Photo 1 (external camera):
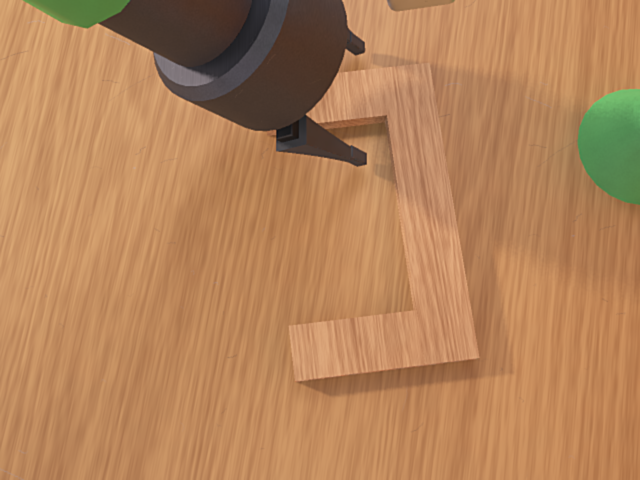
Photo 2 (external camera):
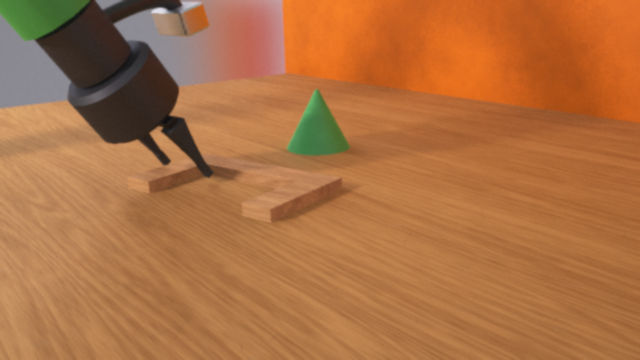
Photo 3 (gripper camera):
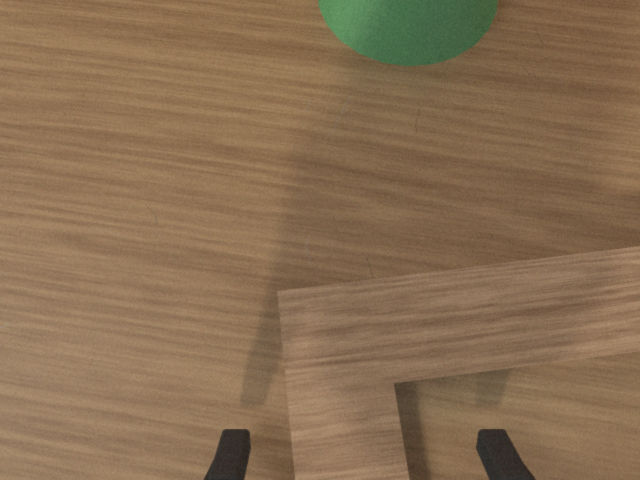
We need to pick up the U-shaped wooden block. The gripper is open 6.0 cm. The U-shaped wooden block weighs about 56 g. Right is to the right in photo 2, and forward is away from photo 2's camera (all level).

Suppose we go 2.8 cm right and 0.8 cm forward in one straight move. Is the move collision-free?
No.
